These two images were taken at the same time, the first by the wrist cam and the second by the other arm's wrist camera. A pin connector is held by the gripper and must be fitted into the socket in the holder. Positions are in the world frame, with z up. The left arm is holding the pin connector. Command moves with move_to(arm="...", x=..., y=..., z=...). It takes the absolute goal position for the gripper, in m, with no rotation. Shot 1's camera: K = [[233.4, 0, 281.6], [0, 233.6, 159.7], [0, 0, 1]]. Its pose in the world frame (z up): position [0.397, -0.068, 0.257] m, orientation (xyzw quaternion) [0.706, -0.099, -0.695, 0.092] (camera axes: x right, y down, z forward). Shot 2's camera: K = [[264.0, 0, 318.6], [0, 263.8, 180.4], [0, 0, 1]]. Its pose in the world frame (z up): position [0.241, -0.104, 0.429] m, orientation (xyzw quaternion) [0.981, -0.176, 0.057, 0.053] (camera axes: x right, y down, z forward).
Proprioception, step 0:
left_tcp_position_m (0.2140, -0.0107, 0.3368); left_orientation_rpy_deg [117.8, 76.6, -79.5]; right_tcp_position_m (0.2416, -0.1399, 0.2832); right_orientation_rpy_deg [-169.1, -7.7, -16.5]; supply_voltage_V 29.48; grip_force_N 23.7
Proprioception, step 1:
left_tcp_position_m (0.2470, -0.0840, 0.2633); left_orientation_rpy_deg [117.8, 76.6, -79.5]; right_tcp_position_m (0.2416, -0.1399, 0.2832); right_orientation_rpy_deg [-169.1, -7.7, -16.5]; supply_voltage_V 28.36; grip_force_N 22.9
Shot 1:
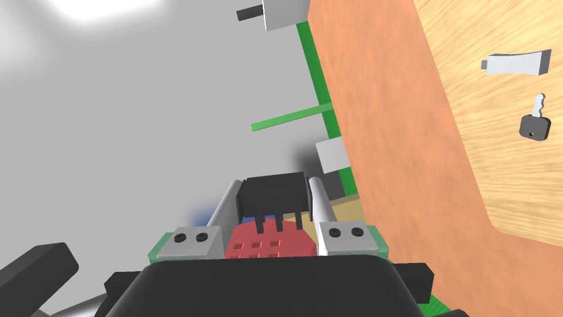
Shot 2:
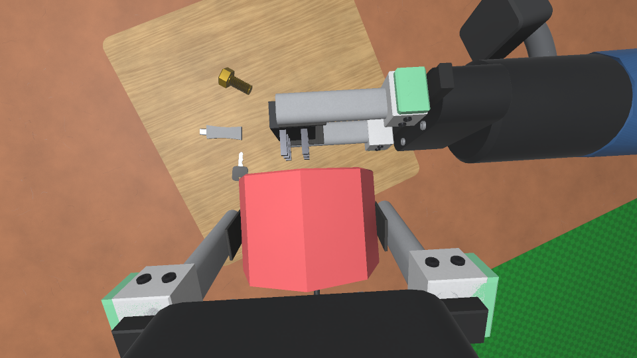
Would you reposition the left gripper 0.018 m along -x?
move_to(arm="left", x=0.2290, y=-0.0840, z=0.2633)
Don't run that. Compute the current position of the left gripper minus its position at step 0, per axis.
(0.0330, -0.0733, -0.0735)
